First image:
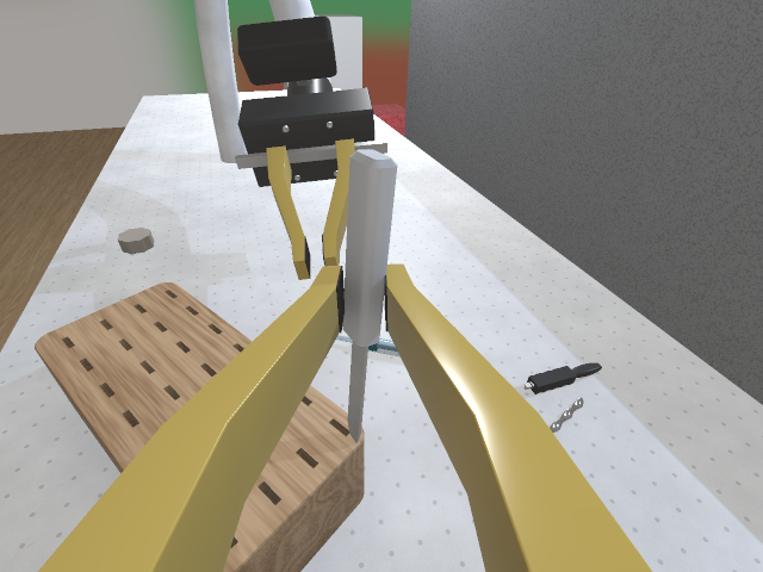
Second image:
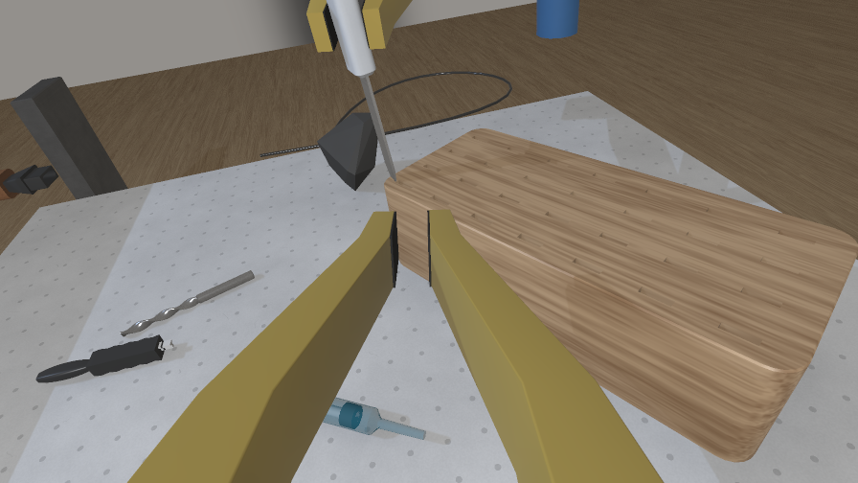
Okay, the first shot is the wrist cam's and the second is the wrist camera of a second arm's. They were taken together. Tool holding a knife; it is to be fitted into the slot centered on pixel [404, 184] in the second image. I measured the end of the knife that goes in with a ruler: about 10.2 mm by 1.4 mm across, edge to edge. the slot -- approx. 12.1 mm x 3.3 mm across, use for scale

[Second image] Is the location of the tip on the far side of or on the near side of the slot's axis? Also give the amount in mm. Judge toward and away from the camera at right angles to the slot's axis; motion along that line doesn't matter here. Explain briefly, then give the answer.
The second image: tip at [393, 178], slot at [404, 184]
The first image: tip at [353, 437], slot at [339, 427]
Let g be the gap along the axis, d the offset away from the second image's camera, and s the offset to the right in the second image
s ≈ -5.4 mm
In the second image it looks 4.0 mm out along the axis: 0.86 g + 0.5 d + 0.01 s = 4.0
In the first image it looks -5.5 mm out along the axis: 0.57 g - 0.82 d - 0.08 s = -5.5
Solving: g = 0.4 mm, d = 7.5 mm
=> 7.5 mm to the far side
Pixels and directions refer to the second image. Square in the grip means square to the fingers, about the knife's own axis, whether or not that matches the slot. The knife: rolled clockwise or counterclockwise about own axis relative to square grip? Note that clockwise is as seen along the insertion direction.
Counterclockwise
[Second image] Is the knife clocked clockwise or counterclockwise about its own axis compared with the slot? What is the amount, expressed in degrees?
17° clockwise
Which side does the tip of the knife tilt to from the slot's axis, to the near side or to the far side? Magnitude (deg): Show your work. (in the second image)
Tip at [393, 178]
50 mm back along its center line: [369, 94]
If it were straight, that would be at [376, 90]
The difference has a component of 2.5 px to the near side
At about 0.71 px/mm, that's 2.5 / 0.71 = 3.5 mm
Its top leans asin(3.5 / 50) = 4° that way, so its tip points to the far side
=> 4° to the far side
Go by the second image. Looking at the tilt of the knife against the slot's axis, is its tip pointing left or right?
Right
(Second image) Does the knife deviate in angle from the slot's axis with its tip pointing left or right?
Right
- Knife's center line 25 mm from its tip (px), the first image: [356, 400]
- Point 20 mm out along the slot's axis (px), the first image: [338, 401]
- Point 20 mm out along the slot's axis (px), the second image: [398, 151]
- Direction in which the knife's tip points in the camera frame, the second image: [0.18, 0.73, 0.66]
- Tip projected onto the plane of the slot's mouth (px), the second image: [393, 179]
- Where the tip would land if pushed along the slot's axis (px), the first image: [353, 438]
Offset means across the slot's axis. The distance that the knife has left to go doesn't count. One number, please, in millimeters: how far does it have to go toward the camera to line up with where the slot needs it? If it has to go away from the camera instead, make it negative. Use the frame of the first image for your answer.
-6.7 mm
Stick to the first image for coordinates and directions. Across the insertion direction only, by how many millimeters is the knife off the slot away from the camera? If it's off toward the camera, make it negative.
-6.7 mm
